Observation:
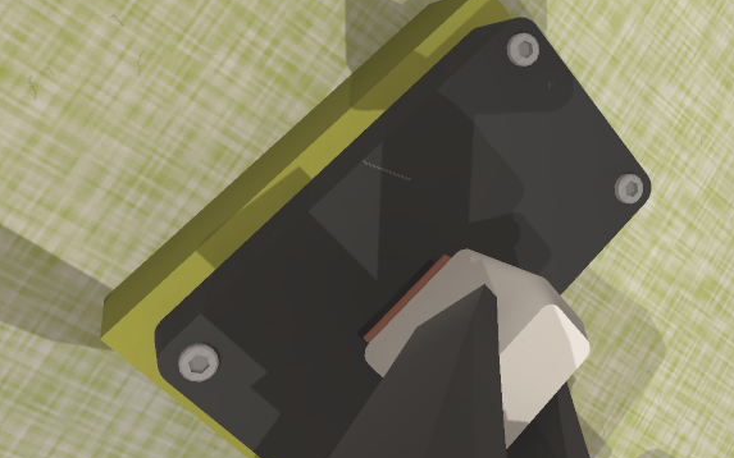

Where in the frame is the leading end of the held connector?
(419, 311)
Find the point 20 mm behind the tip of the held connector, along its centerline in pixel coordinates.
(464, 339)
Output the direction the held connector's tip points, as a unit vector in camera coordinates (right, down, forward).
[-0.46, -0.12, 0.88]
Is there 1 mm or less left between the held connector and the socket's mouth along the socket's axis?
No
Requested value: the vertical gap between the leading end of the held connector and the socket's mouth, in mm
9
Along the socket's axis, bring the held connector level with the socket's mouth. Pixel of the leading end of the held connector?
(403, 300)
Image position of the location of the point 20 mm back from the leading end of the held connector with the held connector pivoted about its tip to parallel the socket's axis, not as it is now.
(462, 339)
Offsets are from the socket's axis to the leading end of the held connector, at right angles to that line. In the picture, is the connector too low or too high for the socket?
It's too high in the picture.
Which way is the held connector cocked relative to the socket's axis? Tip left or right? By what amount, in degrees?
1 deg left
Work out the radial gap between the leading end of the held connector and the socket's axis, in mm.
2
